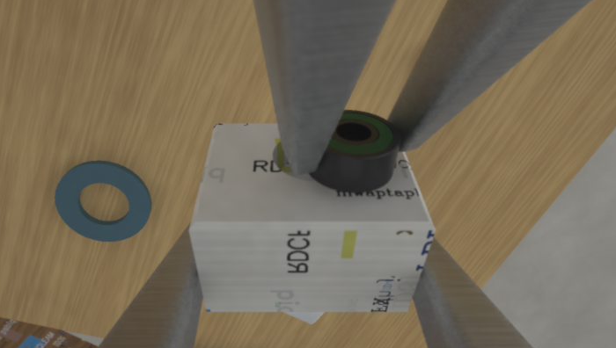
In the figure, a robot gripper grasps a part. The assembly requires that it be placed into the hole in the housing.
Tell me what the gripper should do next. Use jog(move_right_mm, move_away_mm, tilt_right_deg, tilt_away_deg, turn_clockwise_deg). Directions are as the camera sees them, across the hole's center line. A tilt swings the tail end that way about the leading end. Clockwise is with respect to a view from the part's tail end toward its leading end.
jog(-8.2, 4.3, -1, -1, 0)
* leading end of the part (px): (348, 164)
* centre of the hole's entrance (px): (314, 154)
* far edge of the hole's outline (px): (318, 132)
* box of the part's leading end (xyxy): [305, 141, 393, 192]
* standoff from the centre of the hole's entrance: 1 mm
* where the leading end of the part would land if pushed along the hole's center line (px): (348, 167)
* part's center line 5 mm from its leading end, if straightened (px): (350, 147)
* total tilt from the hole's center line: 2°
